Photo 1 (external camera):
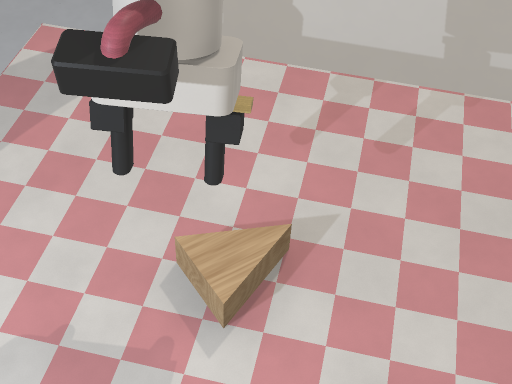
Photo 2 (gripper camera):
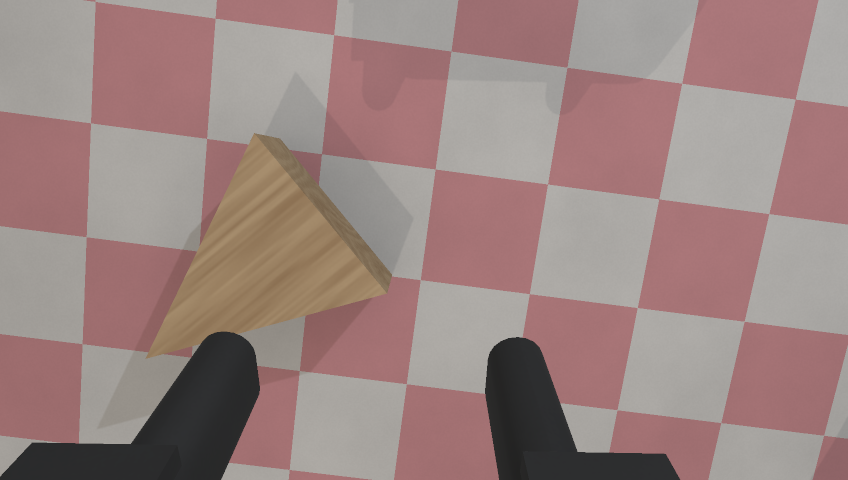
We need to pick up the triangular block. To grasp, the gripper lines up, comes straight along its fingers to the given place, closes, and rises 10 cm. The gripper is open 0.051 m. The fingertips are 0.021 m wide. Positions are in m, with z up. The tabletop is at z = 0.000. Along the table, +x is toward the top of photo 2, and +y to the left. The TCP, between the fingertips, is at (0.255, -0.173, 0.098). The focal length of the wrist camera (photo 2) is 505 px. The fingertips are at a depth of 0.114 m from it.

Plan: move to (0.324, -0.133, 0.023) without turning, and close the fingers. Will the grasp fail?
Yes.
